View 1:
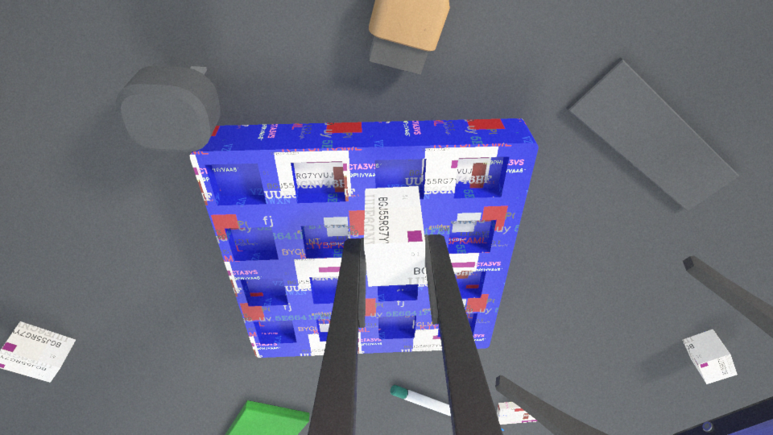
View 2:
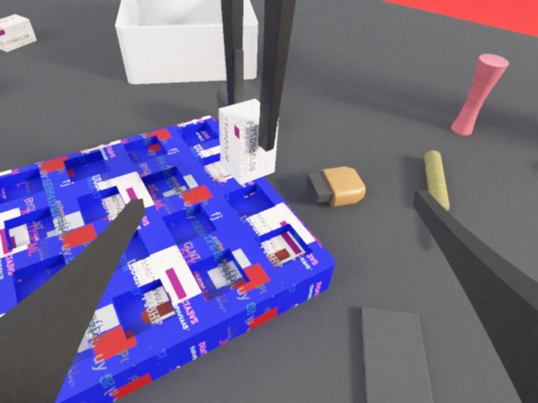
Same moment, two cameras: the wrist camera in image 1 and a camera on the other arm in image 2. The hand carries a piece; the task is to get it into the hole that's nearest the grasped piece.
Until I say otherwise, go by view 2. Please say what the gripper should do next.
Swing the piece's back end 2° towards the camera, pivoting on its tip. Turn it 3° clockwise, as seen from its back end. Shift the piece 0.13 cm right and 0.49 cm towards the camera. Then guide it straight in.
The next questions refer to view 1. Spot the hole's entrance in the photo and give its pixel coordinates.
[400, 180]
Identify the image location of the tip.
[392, 208]
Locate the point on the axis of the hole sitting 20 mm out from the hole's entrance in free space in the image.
[403, 207]
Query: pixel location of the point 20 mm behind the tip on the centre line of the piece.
[394, 238]
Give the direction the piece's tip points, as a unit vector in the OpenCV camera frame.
[-0.02, -0.63, 0.78]
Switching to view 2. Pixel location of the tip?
[247, 167]
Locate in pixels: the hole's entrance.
[249, 200]
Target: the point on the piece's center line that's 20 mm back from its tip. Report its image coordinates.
[247, 138]
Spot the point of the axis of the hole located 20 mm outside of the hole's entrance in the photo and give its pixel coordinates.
[249, 175]
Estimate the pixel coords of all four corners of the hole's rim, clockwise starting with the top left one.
[222, 195], [256, 182], [276, 206], [240, 220]
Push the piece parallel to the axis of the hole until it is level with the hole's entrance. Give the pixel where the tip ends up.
[247, 195]
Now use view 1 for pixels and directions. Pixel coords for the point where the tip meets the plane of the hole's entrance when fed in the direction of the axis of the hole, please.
[390, 178]
